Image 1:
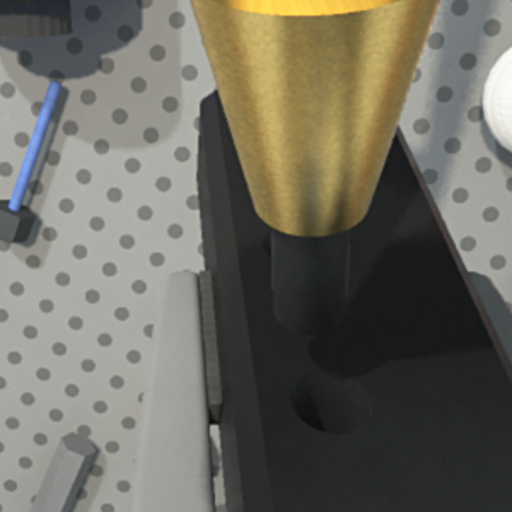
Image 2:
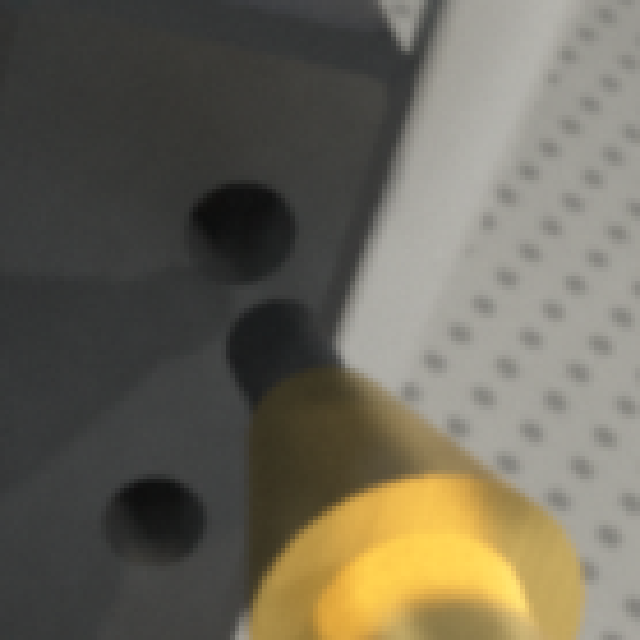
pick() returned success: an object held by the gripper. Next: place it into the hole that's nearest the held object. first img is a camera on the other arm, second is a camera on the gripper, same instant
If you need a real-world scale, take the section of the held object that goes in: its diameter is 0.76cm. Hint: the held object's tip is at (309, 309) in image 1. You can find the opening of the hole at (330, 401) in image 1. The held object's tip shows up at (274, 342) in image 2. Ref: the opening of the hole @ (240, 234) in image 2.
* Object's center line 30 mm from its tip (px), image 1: (312, 52)
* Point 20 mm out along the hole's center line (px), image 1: (360, 261)
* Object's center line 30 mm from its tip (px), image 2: (380, 554)
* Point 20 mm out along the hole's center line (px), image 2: (268, 346)
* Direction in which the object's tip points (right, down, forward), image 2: [-0.13, -0.51, 0.85]
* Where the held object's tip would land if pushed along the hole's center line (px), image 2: (260, 288)
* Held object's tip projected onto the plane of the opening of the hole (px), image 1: (299, 372)
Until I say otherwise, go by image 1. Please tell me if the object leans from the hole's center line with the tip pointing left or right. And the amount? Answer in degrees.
Right, 6 degrees
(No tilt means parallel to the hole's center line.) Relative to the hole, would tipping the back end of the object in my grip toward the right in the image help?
Yes
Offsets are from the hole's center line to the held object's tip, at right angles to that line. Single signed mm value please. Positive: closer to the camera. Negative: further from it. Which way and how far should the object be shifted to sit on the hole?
3
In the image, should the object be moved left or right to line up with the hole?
Right
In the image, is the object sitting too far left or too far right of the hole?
Left
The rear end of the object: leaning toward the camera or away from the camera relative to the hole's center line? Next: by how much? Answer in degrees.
Toward, 2 degrees
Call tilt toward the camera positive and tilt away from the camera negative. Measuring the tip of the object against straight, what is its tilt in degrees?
-2°
